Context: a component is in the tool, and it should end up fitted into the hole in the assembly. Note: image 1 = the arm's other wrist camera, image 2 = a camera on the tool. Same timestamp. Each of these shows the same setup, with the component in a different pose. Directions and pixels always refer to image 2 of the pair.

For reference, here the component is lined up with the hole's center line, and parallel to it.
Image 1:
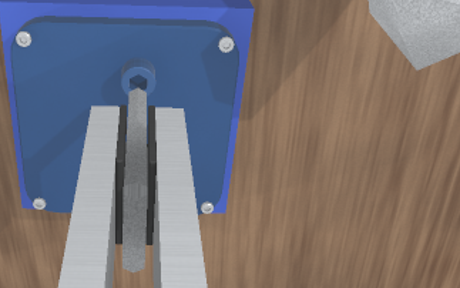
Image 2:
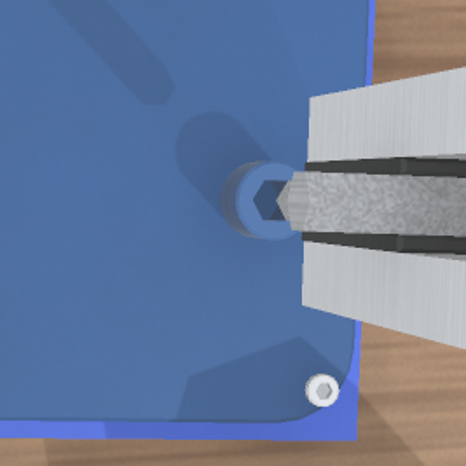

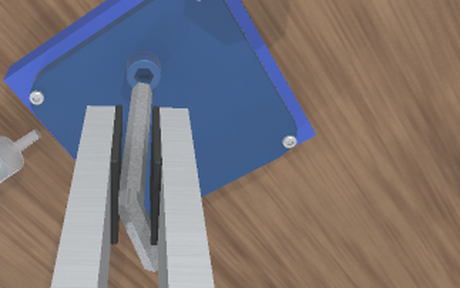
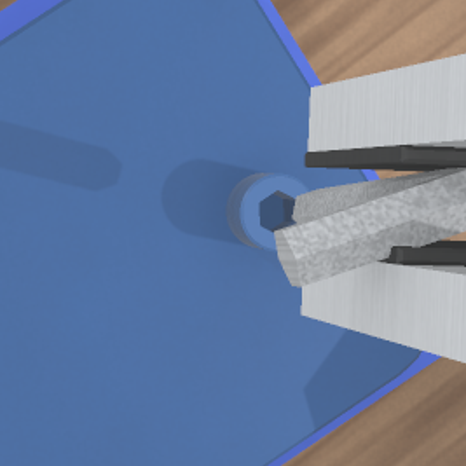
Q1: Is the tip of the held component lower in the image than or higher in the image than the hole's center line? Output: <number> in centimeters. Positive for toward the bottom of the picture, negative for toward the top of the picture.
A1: -0.08
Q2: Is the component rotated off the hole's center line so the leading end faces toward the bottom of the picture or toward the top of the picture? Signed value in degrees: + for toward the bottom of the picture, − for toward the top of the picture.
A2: +4
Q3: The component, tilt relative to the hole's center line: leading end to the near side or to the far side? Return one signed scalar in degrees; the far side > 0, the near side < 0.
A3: +3
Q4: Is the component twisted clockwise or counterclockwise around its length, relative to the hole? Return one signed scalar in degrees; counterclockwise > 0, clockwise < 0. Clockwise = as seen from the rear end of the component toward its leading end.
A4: -15
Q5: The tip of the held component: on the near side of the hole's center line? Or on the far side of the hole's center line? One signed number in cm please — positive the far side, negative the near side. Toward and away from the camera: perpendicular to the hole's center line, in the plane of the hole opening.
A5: +0.10
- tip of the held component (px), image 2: (312, 211)
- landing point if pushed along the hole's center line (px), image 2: (286, 208)
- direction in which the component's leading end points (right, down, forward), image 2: [-0.07, 0.01, 1.00]

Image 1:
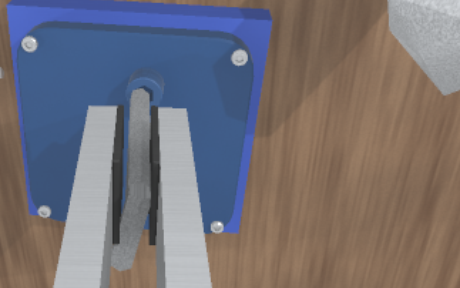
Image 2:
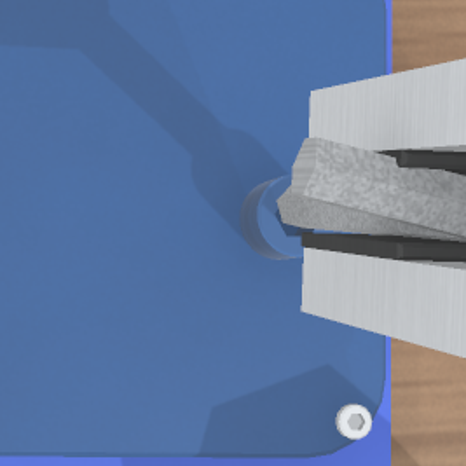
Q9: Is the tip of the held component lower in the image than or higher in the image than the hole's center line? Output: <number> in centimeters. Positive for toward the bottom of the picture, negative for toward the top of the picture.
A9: -0.13
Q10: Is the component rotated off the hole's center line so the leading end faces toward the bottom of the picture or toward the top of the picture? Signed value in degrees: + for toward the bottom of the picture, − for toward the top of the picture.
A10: -6
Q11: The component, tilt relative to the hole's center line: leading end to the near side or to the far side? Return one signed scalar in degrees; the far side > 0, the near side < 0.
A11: +2
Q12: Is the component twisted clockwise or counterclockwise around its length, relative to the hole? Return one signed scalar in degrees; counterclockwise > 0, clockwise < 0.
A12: -12
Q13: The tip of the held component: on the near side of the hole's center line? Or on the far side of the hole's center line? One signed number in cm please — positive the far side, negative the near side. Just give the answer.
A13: 0.00
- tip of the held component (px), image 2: (297, 205)
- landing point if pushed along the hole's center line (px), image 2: (296, 206)
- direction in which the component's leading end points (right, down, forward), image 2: [-0.14, -0.04, 0.99]
